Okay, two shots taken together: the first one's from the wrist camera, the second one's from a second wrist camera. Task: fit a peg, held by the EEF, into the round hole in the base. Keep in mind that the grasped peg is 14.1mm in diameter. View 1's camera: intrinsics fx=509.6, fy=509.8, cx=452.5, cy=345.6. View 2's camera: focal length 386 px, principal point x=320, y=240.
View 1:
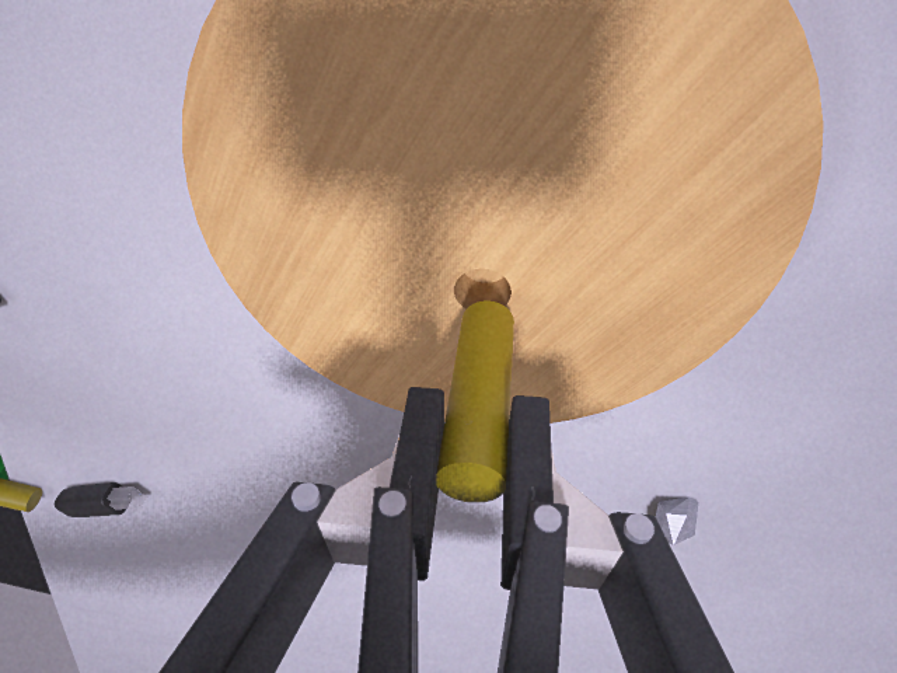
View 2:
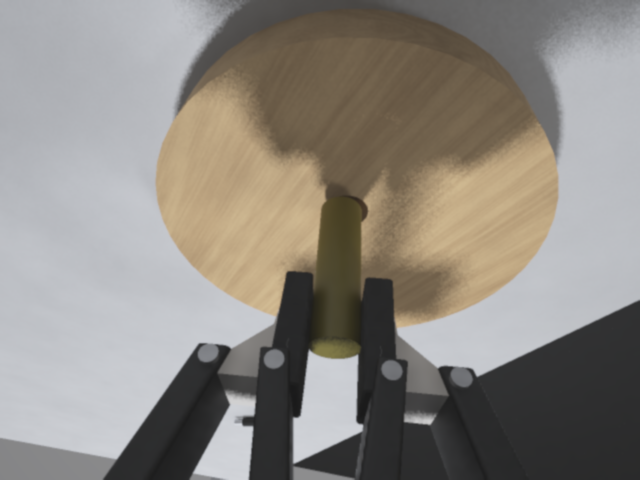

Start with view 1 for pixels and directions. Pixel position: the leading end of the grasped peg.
x=487, y=321

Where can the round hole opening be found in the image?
x=482, y=292

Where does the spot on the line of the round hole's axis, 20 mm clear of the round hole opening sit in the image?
x=477, y=343

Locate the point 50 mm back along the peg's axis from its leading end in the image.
x=470, y=480

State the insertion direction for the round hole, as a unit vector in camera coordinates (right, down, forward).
[0.10, -0.70, 0.70]

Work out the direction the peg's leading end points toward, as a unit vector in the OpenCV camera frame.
[0.12, -0.67, 0.73]

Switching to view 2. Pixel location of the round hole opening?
x=347, y=211

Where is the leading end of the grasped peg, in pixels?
x=341, y=211

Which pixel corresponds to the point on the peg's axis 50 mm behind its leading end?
x=334, y=346

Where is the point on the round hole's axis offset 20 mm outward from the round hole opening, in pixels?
x=344, y=252

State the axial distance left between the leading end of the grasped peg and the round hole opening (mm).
6 mm

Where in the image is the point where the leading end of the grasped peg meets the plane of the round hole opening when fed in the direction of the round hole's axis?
x=341, y=200

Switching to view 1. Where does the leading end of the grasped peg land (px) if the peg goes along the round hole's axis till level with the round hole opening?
x=489, y=307

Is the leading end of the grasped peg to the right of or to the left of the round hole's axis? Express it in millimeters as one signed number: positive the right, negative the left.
2

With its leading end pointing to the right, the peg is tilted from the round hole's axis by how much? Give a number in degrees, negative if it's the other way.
1

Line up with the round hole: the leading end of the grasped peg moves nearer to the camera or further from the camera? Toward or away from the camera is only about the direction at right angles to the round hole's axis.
nearer

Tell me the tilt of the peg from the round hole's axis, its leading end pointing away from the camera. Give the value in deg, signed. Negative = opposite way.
2

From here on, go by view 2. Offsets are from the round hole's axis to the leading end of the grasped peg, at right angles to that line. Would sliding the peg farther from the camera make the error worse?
No

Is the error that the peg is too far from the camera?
No
